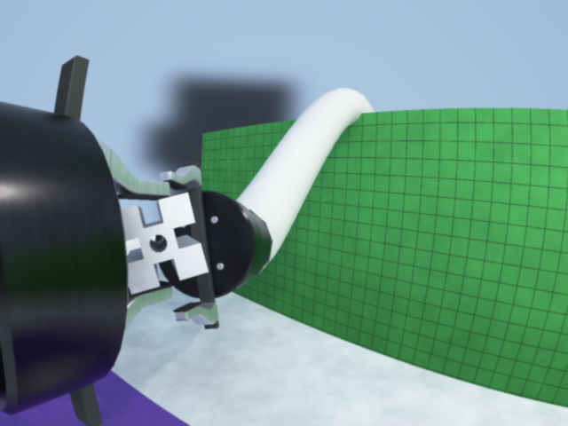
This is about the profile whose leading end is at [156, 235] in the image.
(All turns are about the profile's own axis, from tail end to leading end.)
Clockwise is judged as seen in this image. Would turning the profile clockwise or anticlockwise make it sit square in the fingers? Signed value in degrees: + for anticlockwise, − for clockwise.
-14
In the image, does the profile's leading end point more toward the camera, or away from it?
Away
